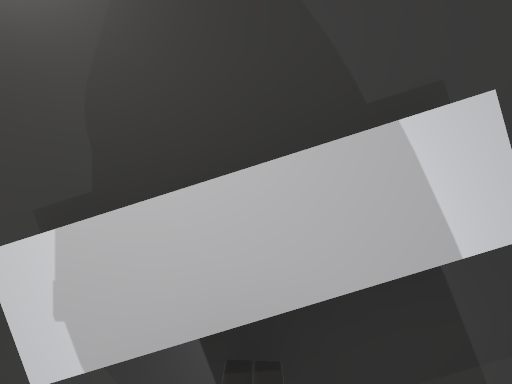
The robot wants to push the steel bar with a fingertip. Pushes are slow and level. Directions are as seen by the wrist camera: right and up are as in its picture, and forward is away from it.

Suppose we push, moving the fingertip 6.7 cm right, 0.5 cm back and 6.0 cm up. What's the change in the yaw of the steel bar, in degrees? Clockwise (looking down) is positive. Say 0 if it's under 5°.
-11
